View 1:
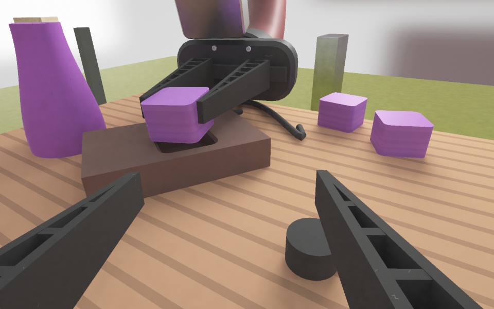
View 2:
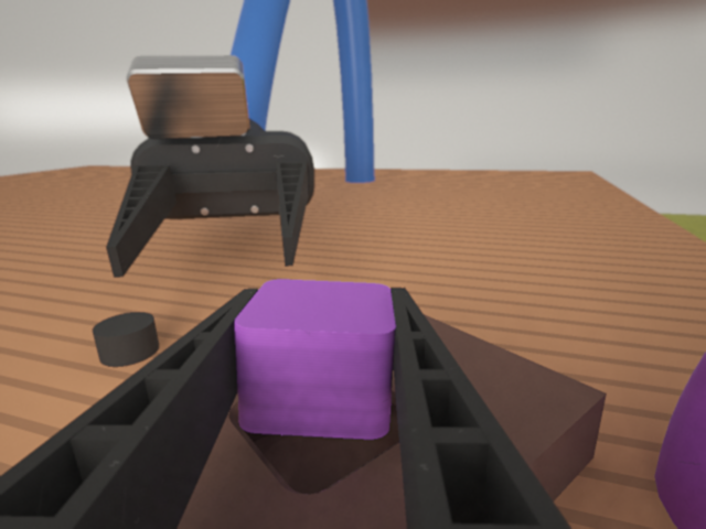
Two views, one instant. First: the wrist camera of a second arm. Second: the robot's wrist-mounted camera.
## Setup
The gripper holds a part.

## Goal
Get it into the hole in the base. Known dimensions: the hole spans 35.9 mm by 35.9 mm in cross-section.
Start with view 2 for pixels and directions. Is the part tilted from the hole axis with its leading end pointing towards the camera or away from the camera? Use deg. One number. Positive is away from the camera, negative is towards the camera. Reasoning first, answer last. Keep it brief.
Leading end at (320, 393)
20 mm back along its center line: (321, 320)
If it were straight, that would be at (316, 322)
The difference has a component of 2.3 px away from the camera
At about 1.84 px/mm, that's 2.3 / 1.84 = 1.2 mm
Its tail end leans asin(1.2 / 20) = 3° that way, so its leading end points towards the camera
Answer: -3
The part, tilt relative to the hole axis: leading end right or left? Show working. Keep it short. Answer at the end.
Leading end at (320, 393)
20 mm back along its center line: (321, 320)
If it were straight, that would be at (316, 322)
The difference has a component of 5.3 px right
At about 4.14 px/mm, that's 5.3 / 4.14 = 1.3 mm
Its tail end leans asin(1.3 / 20) = 4° that way, so its leading end points left
Answer: left
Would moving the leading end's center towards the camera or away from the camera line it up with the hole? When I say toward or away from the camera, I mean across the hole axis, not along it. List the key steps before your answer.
View 2: leading end at (320, 393), hole at (324, 413)
View 1: leading end at (183, 130), hole at (183, 137)
Let g be the gap along the axis, d the offset away from view 2's camera, and s the offset to the right in view 2
s ≈ -0.7 mm
In view 2 it looks 5.0 mm out along the axis: 0.79 g + 0.62 d = 5.0
In view 1 it looks 4.5 mm out along the axis: 0.92 g - 0.36 d + 0.13 s = 4.5
Solving: g = 5.4 mm, d = 1.1 mm
Answer: towards
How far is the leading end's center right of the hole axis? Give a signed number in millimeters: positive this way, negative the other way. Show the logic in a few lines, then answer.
Leading end at (320, 393), hole at (324, 413)
Gap along the axis ≈ 5.5 mm
Pushed straight in, it lands at (321, 410)
Its miss has a component of 2.8 px left
Scale that way ≈ 3.88 px/mm
Offset = 2.8 / 3.88 = 0.7 mm
Answer: -0.7
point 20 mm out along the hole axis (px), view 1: (180, 109)
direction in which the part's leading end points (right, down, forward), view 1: [0.08, 0.86, 0.50]
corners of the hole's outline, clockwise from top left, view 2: (229, 408), (338, 360), (424, 418), (302, 495)
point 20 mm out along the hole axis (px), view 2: (320, 344)
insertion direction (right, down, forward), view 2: [0.02, 0.95, 0.32]
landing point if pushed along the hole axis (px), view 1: (184, 138)
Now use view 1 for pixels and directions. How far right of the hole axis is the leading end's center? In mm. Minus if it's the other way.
0.3
